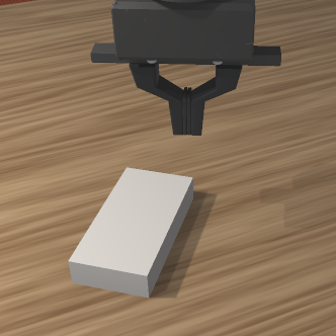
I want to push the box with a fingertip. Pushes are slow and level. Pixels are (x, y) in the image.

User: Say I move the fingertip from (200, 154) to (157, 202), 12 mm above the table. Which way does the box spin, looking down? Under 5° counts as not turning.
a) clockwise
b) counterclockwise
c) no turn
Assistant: c
